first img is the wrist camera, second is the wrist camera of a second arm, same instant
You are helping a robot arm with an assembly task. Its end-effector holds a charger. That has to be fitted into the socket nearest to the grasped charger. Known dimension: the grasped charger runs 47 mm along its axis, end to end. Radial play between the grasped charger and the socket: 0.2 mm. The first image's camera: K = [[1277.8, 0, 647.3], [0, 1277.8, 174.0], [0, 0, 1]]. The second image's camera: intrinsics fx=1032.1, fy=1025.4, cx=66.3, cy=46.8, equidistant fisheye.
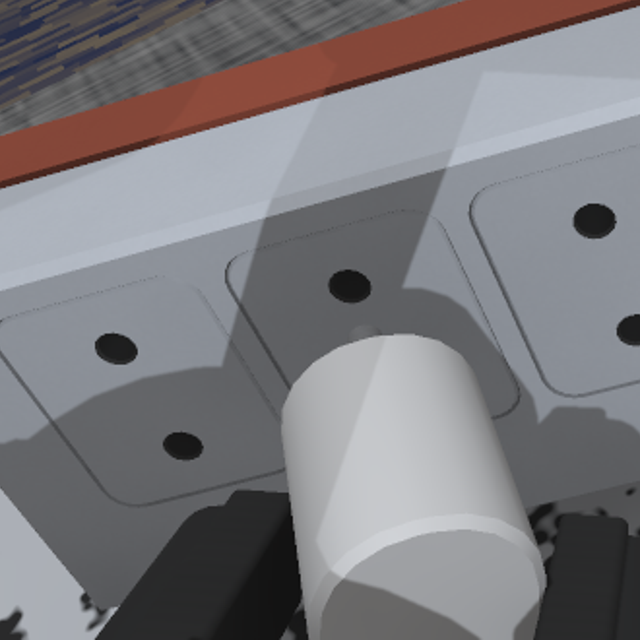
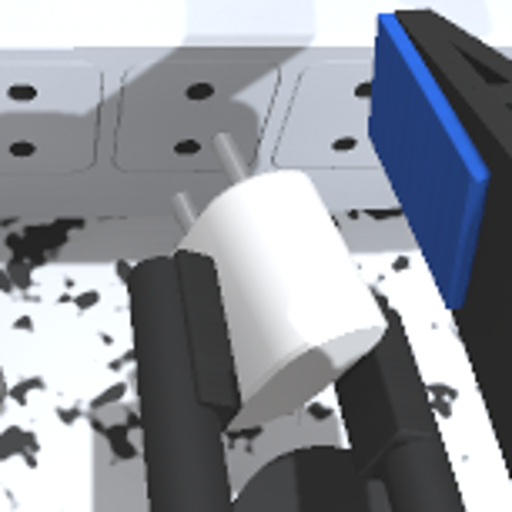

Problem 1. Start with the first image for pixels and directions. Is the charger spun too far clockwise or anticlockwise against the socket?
clockwise
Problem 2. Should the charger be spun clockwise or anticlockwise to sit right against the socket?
anticlockwise
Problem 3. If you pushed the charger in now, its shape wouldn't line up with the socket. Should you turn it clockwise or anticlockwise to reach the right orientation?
Turn it anticlockwise.
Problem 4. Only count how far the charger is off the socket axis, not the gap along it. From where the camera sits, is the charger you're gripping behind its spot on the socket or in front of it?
Behind
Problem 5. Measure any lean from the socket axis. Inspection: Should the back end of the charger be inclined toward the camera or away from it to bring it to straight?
The back end should be inclined 8.9° away from the camera.
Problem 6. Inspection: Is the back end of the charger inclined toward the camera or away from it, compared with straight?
The back end is inclined 8.9° toward the camera.
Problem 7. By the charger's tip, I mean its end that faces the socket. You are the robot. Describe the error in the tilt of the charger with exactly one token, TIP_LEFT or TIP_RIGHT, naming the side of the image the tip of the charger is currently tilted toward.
TIP_LEFT
